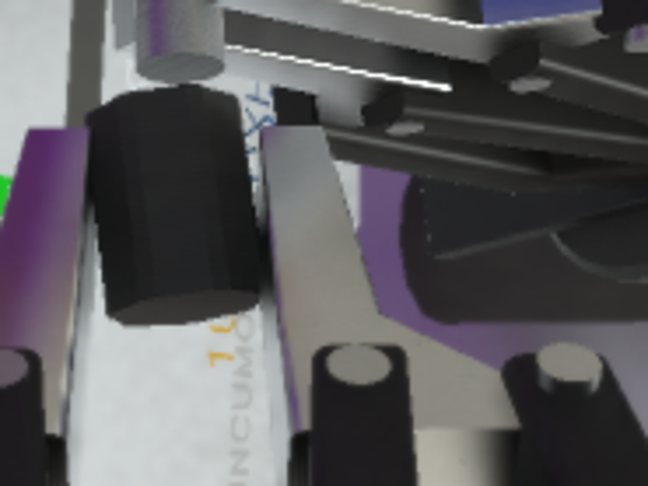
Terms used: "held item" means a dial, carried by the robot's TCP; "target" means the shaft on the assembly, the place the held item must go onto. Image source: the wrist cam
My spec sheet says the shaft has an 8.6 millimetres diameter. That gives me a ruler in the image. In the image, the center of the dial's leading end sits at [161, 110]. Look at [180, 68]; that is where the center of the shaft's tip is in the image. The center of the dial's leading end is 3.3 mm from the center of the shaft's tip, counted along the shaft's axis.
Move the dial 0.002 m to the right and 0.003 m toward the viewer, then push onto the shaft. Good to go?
Not yet. Swing the dial's back end 5° to the left, pivoting on its leading end. Then make that move, and slide it straight on.
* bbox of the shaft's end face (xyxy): [135, 52, 225, 83]
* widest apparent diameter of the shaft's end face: 90 px
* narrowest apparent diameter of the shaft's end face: 31 px
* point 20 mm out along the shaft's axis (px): [187, 271]
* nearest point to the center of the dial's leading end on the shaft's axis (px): [181, 101]
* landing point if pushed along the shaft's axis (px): [160, 78]
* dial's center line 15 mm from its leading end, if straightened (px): [166, 260]
